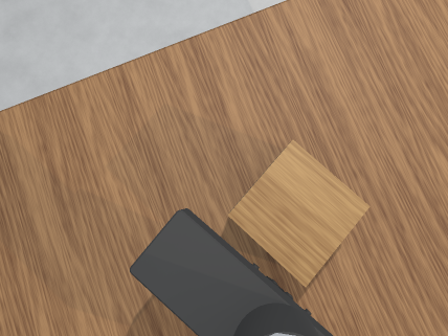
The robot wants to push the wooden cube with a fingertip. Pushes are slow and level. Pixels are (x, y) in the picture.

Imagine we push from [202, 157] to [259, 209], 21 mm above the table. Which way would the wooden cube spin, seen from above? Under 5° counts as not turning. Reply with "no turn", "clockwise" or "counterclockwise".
counterclockwise
